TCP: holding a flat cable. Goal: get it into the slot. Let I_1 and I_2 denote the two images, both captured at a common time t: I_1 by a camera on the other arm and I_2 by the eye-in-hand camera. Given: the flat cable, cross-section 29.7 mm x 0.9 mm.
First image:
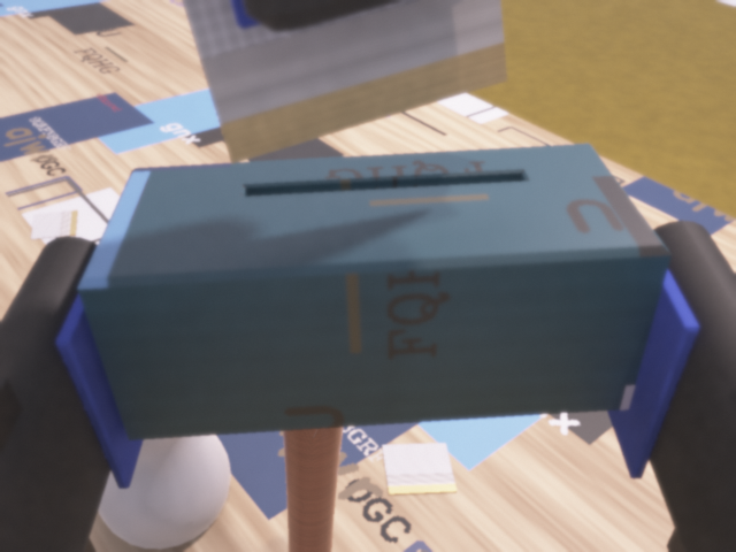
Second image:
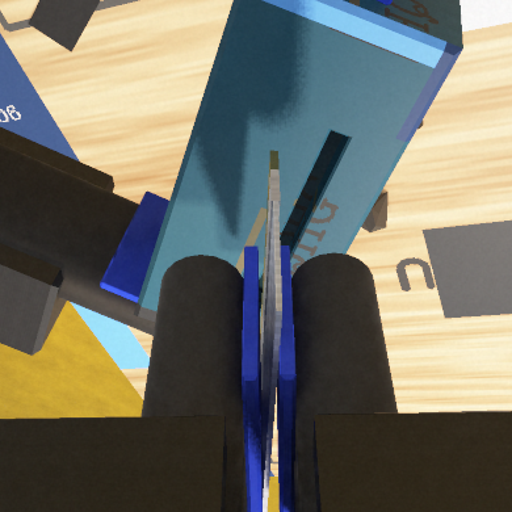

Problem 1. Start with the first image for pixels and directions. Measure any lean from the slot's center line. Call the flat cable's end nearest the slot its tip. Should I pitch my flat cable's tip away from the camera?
Yes.

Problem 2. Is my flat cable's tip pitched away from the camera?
No.

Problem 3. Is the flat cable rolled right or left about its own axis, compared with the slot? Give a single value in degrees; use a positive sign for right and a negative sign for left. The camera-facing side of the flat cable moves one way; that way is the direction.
16

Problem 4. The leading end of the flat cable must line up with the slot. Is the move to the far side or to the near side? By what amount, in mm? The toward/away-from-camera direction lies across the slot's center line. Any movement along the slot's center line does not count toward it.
2.7 mm to the far side

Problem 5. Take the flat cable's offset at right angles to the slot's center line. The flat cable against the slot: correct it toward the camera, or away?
away

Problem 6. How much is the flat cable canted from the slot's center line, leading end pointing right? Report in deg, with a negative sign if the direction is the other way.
9

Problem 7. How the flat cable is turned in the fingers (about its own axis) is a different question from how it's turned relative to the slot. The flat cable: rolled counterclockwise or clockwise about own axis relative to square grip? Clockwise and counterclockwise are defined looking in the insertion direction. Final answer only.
Clockwise
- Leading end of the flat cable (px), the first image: (373, 119)
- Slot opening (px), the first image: (384, 182)
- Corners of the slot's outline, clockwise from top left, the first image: (245, 185), (521, 170), (526, 179), (243, 195)
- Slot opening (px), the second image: (292, 231)
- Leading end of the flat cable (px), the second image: (267, 264)
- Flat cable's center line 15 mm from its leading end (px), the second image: (268, 349)
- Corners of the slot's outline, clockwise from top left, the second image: (330, 131), (349, 138), (262, 311), (247, 305)
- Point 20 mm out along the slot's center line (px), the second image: (272, 349)
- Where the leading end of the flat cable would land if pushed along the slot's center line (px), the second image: (276, 217)
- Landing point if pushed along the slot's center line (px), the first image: (375, 194)
